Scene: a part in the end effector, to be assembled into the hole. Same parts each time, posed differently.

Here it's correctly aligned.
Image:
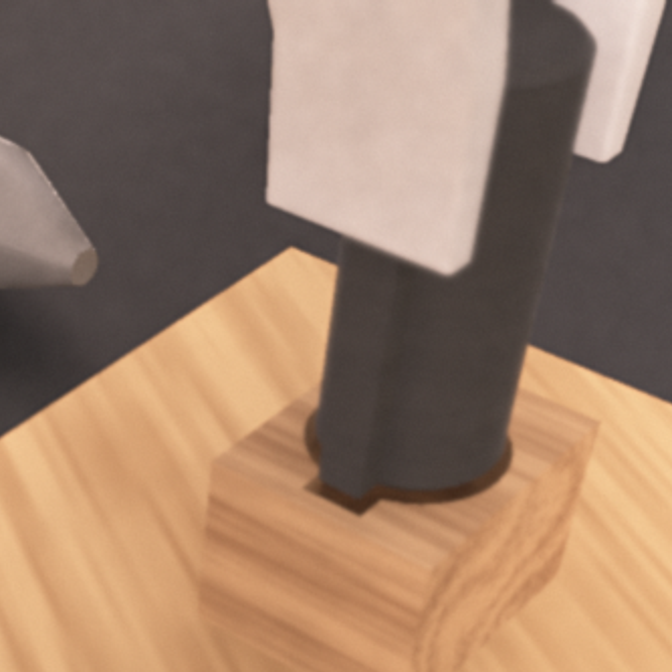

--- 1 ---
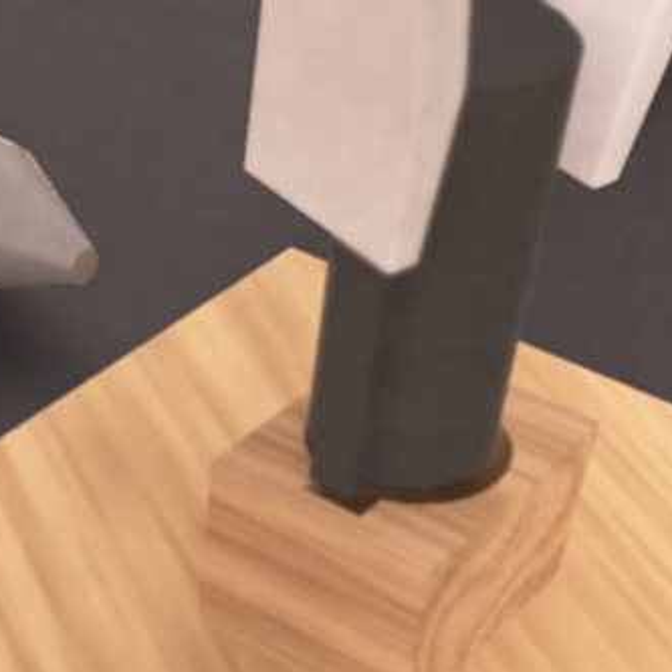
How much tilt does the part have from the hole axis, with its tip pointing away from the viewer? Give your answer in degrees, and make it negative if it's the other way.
0

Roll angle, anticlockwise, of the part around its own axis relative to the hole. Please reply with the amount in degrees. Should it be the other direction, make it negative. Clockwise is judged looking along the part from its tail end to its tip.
0

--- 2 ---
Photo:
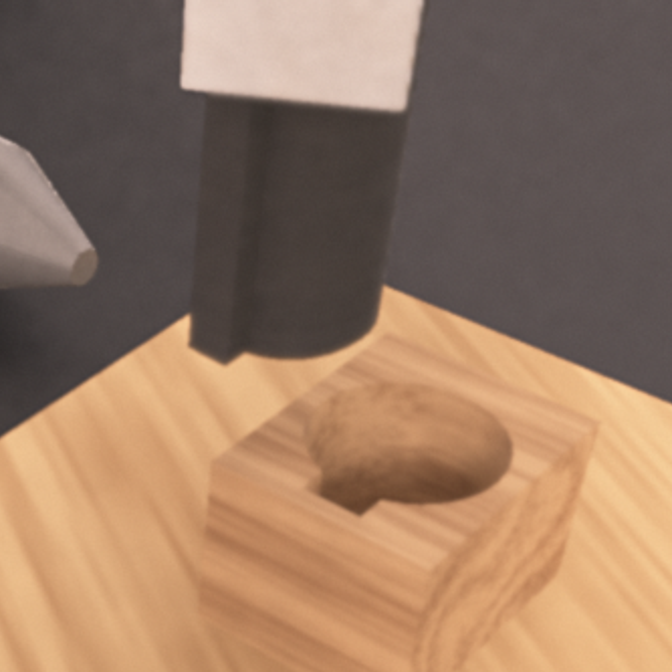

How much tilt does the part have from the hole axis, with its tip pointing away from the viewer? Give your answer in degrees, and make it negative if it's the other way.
0

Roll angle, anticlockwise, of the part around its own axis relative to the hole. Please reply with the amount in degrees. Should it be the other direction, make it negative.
-1

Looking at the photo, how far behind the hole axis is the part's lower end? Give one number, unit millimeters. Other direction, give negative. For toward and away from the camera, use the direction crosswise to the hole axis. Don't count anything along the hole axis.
+7.3
